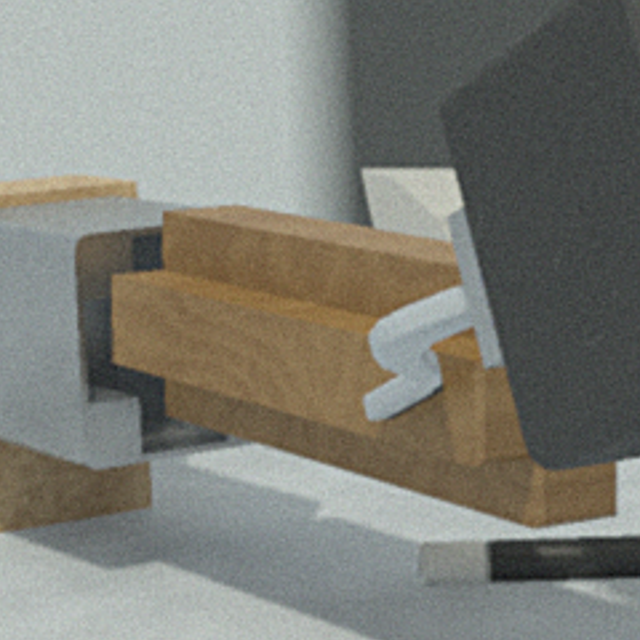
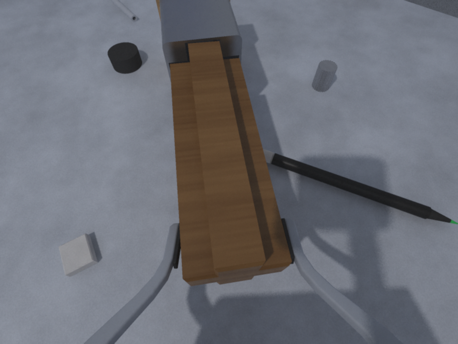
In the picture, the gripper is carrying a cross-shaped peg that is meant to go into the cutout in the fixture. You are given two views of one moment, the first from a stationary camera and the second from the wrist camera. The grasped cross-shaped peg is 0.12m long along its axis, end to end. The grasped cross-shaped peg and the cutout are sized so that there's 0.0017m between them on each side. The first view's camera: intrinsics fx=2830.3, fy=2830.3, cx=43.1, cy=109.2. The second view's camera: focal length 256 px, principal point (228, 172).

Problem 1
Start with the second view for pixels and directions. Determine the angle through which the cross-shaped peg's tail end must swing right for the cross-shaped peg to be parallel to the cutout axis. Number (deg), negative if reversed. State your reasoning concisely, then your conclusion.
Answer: Tip at (205, 71)
50 mm back along its center line: (215, 136)
If it were straight, that would be at (217, 134)
The difference has a component of 1.9 px left
At about 1.91 px/mm, that's 1.9 / 1.91 = 1.0 mm
Its tail end leans asin(1.0 / 50) = 1° that way, so its tip points right
Final answer: 1
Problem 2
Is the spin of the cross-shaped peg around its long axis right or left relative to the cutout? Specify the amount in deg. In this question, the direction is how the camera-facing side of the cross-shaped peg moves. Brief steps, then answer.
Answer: Across its tip, its midline runs from (174, 74) to (236, 69)
Matched to the cutout, that would run from (174, 75) to (236, 68)
So it's rolled about 1° right
Final answer: right, 1 deg
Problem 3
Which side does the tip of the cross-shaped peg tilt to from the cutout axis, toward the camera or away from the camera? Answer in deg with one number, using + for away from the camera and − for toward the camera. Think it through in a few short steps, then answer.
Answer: Tip at (205, 71)
50 mm back along its center line: (215, 136)
If it were straight, that would be at (217, 134)
The difference has a component of 1.4 px away from the camera
At about 1.2 px/mm, that's 1.4 / 1.2 = 1.2 mm
Its tail end leans asin(1.2 / 50) = 1° that way, so its tip points toward the camera
Final answer: -1
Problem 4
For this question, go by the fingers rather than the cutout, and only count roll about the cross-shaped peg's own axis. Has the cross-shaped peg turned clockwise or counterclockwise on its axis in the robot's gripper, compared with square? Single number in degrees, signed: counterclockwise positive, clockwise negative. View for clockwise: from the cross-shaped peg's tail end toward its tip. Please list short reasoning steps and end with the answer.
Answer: Across its tip, its midline runs from (174, 74) to (236, 69)
Square in the fingers, that would run from (174, 75) to (236, 68)
So it's rolled about 2° clockwise
Final answer: -2
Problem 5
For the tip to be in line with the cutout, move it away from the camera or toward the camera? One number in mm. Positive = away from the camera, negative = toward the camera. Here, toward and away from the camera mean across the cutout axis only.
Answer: 7.2
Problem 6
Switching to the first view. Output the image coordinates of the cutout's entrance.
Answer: (180, 339)
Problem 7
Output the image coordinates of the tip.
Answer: (198, 308)
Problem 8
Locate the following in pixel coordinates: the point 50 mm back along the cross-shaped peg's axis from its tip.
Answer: (339, 342)
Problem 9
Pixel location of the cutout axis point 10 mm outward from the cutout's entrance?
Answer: (206, 345)
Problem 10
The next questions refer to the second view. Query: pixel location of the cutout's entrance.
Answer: (205, 73)
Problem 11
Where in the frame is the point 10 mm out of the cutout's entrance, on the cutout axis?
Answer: (207, 83)
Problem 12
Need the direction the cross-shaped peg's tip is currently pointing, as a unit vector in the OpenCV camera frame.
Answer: [-0.15, -0.86, 0.48]
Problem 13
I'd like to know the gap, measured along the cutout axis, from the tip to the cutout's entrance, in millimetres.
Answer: 8.0 mm
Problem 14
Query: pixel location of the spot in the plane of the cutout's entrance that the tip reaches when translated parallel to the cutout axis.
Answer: (204, 63)
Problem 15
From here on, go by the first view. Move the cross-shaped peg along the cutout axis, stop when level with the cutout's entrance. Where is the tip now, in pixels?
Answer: (177, 304)
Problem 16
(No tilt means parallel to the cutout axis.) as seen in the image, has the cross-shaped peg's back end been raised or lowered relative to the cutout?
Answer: it's been lowered.
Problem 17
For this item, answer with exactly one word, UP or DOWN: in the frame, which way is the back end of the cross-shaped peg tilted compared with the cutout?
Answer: DOWN
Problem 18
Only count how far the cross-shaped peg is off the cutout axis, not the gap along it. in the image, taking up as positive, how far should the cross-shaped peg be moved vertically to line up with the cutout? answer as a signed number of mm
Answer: -6.9 mm
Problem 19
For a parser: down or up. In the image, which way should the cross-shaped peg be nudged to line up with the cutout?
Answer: down
